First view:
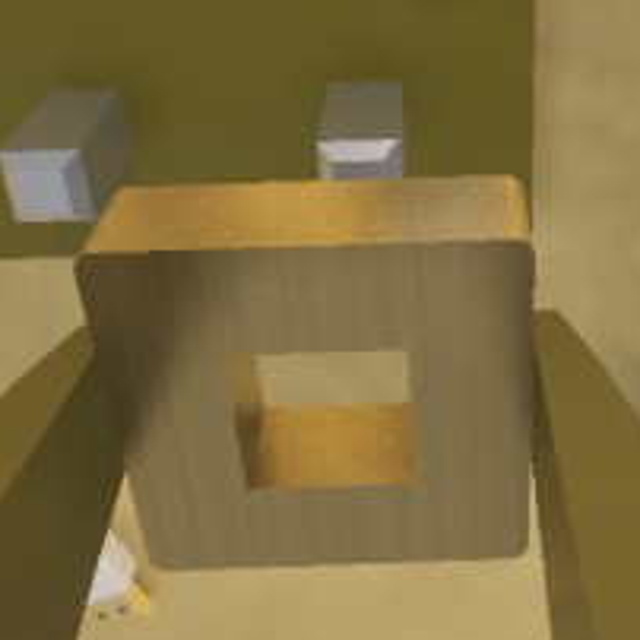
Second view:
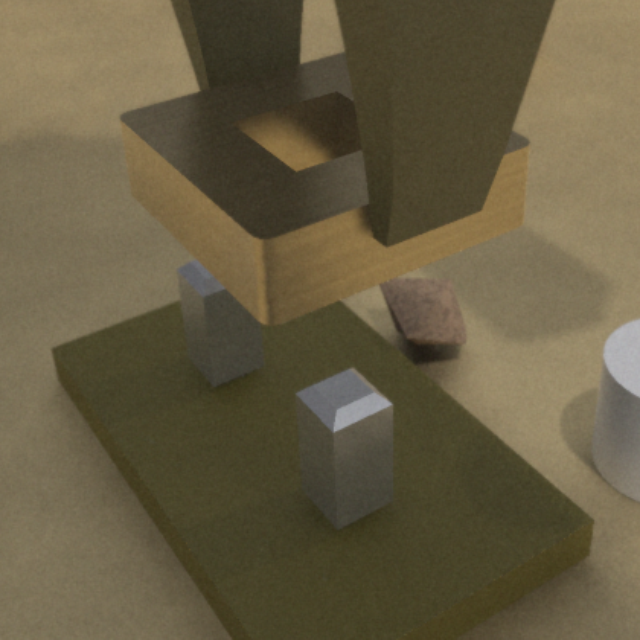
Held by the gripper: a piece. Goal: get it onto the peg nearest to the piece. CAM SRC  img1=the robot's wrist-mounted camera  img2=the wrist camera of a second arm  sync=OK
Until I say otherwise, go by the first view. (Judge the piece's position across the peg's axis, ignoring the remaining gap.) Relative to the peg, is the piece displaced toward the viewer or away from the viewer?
Away from the viewer
